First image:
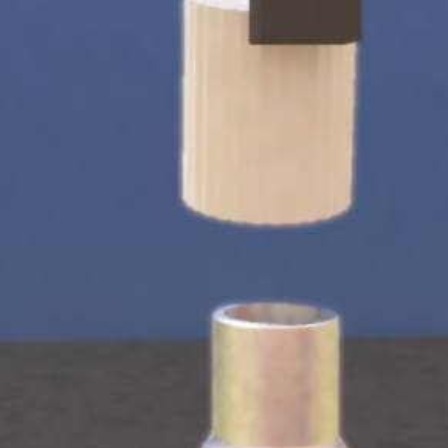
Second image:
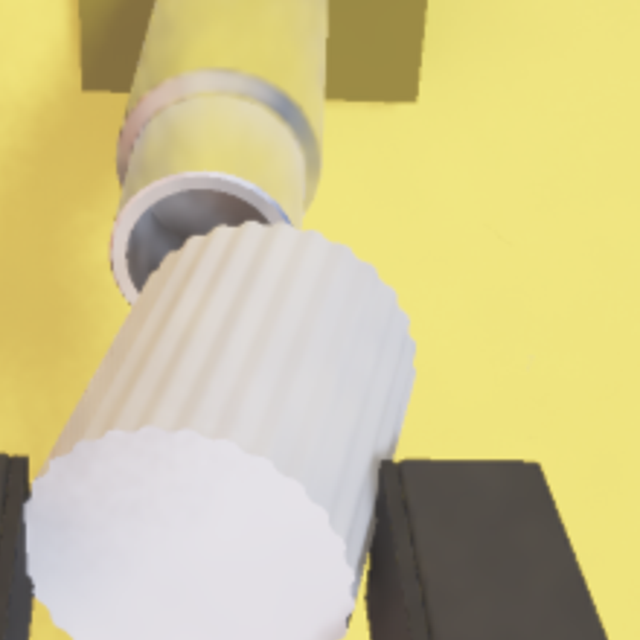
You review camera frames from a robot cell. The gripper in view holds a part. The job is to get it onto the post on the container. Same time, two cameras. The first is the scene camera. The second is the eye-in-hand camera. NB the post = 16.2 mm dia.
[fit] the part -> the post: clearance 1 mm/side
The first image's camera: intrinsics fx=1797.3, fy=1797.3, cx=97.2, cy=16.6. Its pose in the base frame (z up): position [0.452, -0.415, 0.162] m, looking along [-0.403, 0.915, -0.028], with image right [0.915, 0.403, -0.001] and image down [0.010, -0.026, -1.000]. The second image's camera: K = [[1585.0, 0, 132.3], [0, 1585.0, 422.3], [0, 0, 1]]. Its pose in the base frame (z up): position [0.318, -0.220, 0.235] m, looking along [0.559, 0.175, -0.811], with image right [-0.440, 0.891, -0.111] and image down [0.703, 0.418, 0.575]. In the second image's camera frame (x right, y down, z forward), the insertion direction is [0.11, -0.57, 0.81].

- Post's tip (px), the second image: [203, 259]
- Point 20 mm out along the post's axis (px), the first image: [275, 157]
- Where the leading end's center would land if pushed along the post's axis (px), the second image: [279, 260]
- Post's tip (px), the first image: [275, 313]
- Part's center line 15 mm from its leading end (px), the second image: [227, 461]
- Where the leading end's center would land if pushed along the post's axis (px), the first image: [266, 304]
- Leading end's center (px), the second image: [272, 349]
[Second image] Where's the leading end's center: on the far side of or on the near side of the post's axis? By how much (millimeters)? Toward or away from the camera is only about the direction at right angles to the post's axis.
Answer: Near side, 0.7 mm
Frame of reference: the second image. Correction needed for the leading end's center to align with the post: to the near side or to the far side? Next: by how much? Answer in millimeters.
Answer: Far side, 0.7 mm
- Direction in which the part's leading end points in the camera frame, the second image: [0.28, -0.55, 0.79]
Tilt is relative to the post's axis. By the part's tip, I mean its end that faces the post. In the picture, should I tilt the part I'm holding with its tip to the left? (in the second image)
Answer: Yes
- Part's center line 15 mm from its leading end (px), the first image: [268, 87]
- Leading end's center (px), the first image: [266, 198]
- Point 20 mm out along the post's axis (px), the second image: [183, 392]
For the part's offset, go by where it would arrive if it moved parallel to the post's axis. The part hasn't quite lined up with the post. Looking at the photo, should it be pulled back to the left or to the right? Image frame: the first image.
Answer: It should be pulled back to the right.
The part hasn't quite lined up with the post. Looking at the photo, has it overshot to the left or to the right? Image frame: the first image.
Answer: It has overshot to the left.
